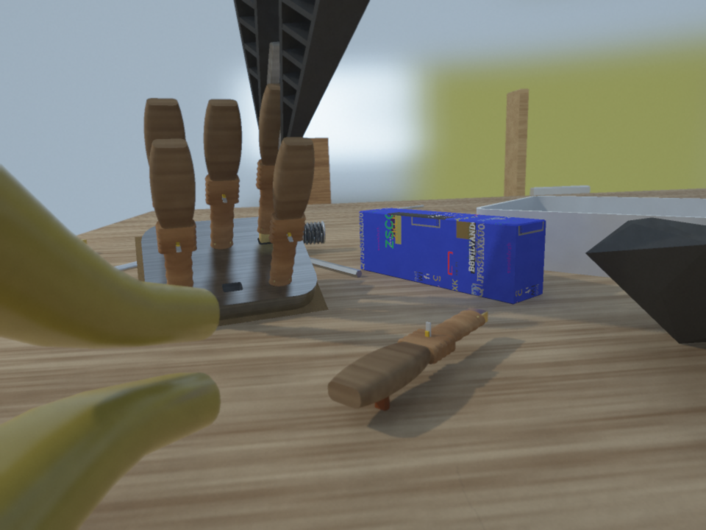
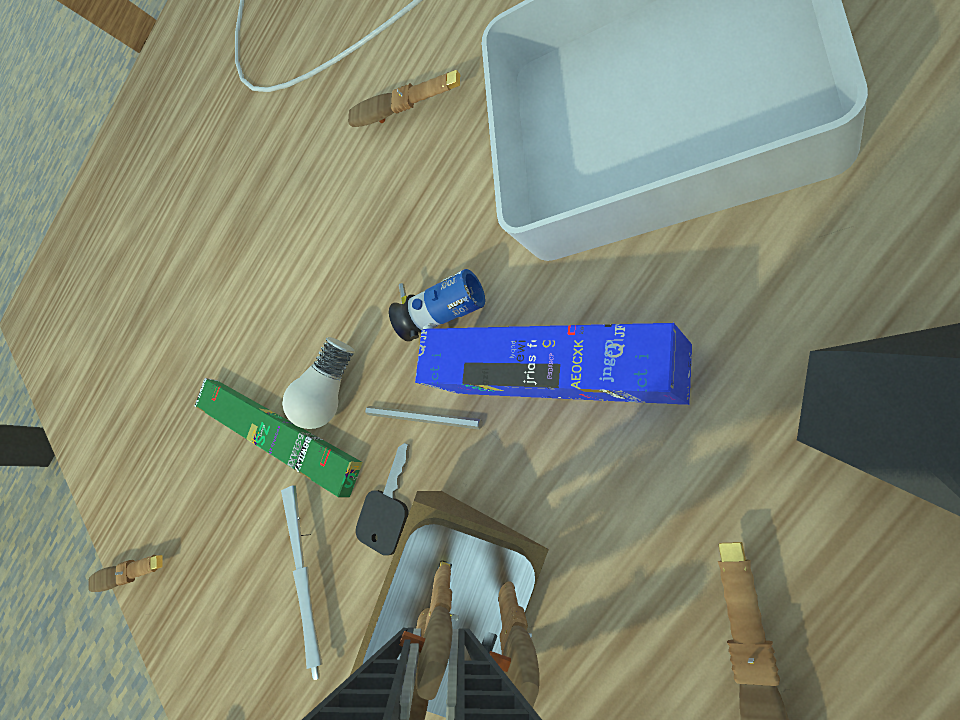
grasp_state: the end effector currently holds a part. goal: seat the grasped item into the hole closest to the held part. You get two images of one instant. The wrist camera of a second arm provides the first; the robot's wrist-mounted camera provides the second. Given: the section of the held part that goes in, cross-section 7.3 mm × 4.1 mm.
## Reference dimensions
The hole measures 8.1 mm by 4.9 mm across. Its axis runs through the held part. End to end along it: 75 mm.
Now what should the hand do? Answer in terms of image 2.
It's lined up and straight, so guide it straight in.
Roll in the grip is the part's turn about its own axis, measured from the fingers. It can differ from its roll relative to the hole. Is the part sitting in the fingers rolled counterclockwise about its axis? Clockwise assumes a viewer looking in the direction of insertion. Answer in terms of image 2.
no
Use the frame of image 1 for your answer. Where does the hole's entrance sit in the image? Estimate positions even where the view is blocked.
[266, 240]
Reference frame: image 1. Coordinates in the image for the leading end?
[267, 239]
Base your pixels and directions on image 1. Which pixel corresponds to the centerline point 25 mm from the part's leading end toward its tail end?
[271, 196]
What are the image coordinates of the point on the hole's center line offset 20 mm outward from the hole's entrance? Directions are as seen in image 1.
[269, 206]
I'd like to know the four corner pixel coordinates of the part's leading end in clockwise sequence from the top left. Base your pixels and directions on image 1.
[258, 237], [273, 235], [275, 241], [260, 243]
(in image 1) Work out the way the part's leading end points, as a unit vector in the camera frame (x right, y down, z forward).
[-0.19, 0.71, 0.67]
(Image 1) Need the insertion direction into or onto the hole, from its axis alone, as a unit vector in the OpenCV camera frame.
[-0.19, 0.71, 0.68]
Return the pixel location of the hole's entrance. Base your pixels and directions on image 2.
[443, 571]
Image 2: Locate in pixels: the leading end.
[443, 571]
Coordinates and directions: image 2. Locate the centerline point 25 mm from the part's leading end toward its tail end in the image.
[440, 598]
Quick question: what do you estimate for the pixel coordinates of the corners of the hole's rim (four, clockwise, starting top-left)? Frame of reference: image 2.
[440, 559], [452, 563], [445, 583], [433, 579]
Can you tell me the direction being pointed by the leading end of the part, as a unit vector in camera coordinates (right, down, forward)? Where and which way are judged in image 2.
[-0.03, 0.00, 1.00]
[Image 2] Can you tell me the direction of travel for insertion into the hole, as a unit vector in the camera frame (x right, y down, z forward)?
[-0.03, 0.00, 1.00]
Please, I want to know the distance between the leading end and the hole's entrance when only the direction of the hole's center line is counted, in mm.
1 mm
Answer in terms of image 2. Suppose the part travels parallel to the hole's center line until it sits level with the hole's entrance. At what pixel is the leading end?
[443, 570]
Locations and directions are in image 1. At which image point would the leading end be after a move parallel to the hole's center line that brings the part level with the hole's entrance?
[267, 240]
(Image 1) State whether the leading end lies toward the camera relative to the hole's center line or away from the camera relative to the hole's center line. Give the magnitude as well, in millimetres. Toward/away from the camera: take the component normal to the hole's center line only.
0 mm
